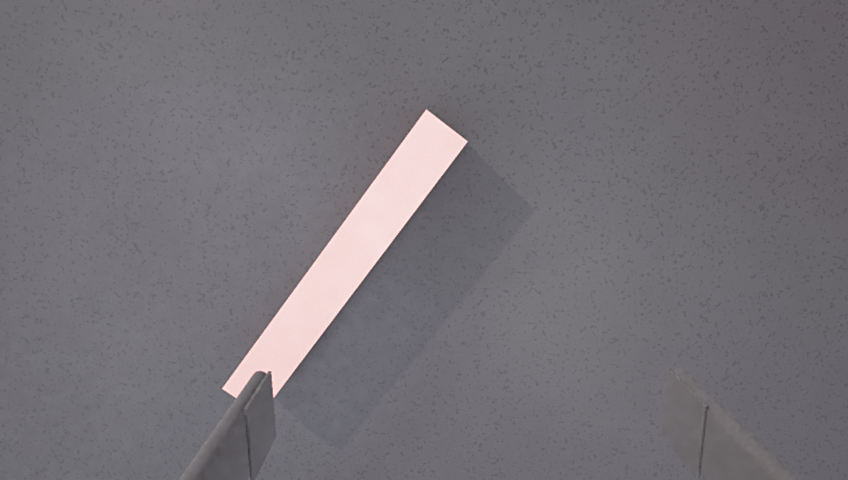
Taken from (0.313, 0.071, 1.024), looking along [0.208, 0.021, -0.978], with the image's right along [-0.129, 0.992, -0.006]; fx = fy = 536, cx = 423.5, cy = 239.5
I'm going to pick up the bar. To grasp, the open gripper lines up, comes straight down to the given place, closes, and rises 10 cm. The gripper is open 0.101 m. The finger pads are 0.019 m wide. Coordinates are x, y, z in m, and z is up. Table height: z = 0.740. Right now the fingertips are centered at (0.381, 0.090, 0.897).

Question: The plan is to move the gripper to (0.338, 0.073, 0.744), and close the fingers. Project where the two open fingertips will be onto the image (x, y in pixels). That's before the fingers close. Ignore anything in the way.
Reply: (329, 175) and (523, 173)

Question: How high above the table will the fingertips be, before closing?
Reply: 0.004 m

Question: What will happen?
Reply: It's held firmly, and lifts cleanly.

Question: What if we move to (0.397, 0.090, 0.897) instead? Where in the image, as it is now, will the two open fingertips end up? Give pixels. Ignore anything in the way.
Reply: (269, 458) and (650, 456)
